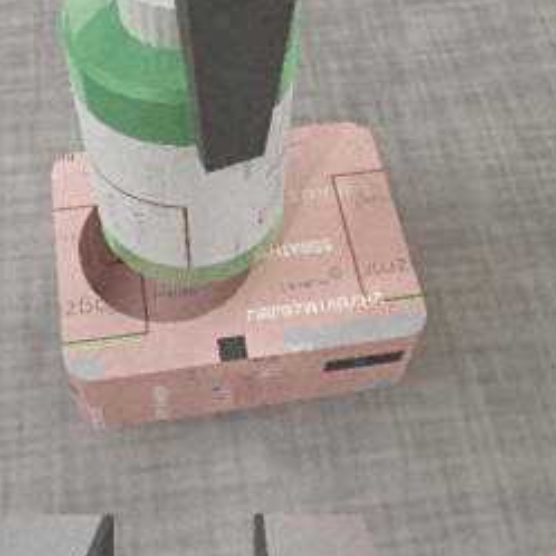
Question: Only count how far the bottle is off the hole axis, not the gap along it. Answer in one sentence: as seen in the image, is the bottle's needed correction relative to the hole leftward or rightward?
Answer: Its needed correction is leftward.
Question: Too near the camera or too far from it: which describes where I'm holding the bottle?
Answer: Too far from it.
